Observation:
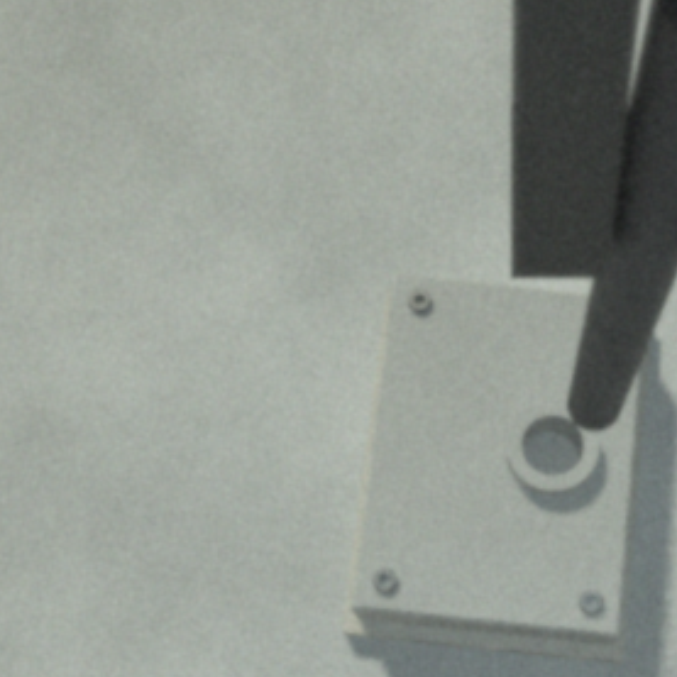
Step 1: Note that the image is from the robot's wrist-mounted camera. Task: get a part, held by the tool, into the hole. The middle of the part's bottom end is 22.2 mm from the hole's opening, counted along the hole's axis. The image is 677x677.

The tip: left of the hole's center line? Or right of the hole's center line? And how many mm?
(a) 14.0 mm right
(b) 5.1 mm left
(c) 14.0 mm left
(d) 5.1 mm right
d

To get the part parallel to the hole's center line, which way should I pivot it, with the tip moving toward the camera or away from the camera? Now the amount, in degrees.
Toward, 5°

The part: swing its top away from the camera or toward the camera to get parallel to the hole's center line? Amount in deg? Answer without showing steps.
Away, 5°

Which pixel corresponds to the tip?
(594, 404)

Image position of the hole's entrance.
(552, 445)

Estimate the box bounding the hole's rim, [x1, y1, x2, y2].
[521, 415, 584, 475]

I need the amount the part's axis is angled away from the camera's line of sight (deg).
15°

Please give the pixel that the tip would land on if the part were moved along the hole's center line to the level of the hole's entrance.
(582, 445)

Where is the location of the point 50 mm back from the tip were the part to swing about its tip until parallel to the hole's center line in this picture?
(637, 259)

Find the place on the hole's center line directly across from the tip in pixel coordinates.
(561, 403)
